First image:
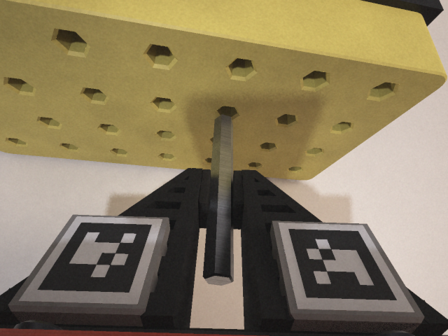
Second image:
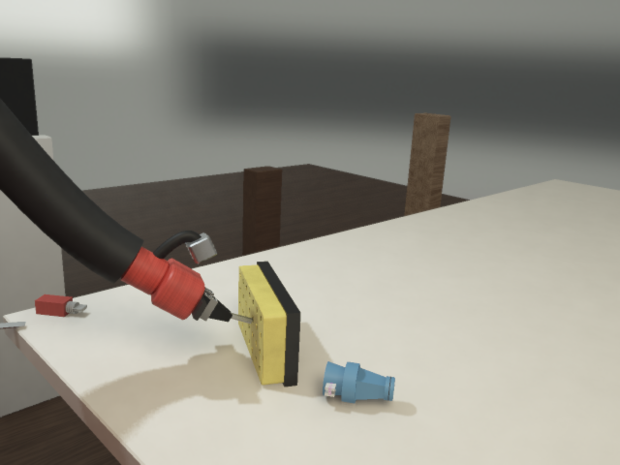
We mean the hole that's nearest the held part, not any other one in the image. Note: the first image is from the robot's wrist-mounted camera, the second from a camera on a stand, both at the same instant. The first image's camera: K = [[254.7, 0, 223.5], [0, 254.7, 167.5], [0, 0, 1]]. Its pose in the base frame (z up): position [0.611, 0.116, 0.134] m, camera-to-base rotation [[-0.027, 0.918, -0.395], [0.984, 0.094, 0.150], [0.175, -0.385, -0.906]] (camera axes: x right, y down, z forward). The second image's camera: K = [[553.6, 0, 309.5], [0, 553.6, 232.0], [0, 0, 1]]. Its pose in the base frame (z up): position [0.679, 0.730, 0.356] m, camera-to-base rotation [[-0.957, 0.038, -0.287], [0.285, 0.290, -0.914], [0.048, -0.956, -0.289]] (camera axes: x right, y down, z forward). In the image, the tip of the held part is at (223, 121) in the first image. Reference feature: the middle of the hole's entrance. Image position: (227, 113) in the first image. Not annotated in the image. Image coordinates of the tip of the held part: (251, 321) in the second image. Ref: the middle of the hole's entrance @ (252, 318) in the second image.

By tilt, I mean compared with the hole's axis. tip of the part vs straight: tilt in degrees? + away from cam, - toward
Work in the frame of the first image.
+20°
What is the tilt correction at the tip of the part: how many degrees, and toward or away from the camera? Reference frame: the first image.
20° toward the camera
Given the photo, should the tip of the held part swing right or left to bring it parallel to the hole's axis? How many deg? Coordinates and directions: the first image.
0°
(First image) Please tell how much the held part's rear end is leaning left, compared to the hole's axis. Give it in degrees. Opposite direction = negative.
0
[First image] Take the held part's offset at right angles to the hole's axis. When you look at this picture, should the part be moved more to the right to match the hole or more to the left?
right
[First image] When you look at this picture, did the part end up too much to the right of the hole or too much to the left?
left
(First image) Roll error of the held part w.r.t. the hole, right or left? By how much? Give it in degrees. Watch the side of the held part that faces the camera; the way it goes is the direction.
Right, 7°
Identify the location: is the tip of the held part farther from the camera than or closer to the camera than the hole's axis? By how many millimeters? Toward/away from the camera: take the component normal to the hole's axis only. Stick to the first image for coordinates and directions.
Farther, 3.3 mm
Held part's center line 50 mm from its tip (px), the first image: (219, 250)
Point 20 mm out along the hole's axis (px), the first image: (226, 164)
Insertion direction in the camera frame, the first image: [0.03, -0.92, 0.40]
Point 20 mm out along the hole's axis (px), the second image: (236, 320)
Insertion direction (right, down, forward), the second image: [0.96, -0.04, 0.29]
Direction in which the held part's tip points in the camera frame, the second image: [0.90, 0.30, 0.32]
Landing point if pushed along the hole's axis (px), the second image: (252, 321)
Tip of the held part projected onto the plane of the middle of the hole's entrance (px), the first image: (223, 118)
